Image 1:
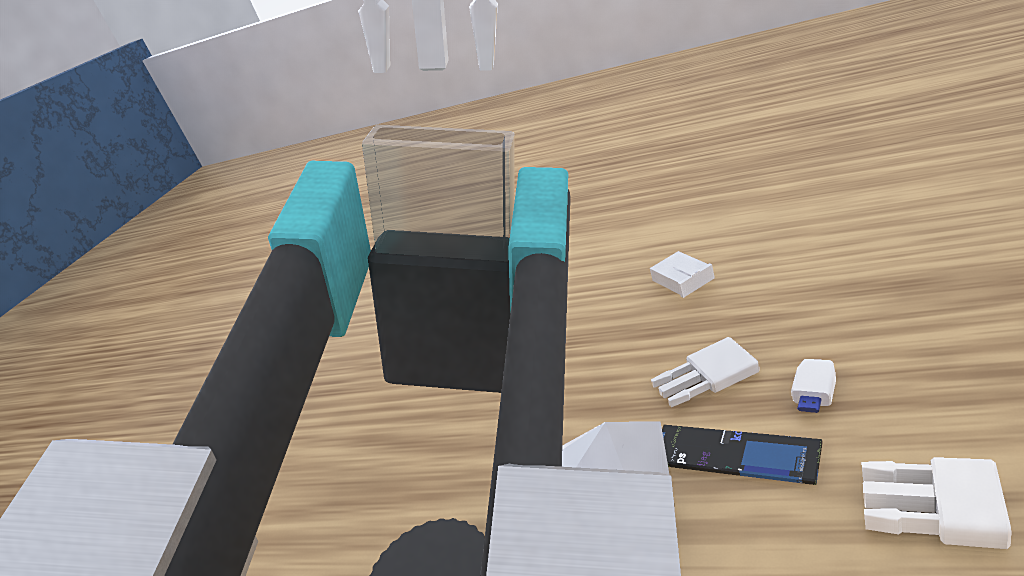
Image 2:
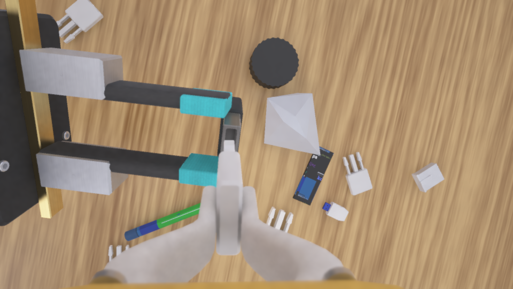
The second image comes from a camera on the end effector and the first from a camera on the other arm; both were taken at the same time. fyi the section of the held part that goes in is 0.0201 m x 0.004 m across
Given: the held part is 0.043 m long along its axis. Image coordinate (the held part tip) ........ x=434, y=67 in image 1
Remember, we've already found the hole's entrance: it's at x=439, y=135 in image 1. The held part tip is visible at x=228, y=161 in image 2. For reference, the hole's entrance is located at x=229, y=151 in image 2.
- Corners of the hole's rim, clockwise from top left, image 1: x=379, y=127, x=505, y=133, x=501, y=145, x=371, y=138
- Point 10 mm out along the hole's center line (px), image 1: x=435, y=74
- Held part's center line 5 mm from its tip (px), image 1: x=431, y=33
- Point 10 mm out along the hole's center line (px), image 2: x=228, y=160
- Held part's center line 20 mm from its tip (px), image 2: x=228, y=183
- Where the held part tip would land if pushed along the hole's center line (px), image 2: x=229, y=150
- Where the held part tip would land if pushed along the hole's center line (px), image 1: x=438, y=135

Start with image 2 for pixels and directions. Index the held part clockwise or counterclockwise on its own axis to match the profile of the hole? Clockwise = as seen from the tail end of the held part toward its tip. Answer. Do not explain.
Clockwise

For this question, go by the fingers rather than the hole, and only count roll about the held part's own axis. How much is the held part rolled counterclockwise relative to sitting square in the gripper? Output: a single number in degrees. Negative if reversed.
0

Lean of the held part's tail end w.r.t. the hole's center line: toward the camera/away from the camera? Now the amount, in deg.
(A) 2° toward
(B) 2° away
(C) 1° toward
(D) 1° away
A

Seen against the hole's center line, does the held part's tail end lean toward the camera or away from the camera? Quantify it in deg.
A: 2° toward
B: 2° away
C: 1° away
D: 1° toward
A

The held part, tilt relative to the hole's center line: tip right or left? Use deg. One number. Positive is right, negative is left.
-1

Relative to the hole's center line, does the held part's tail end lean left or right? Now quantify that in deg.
1° right

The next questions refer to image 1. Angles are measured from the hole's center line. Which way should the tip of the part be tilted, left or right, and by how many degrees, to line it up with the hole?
Left, 2 degrees
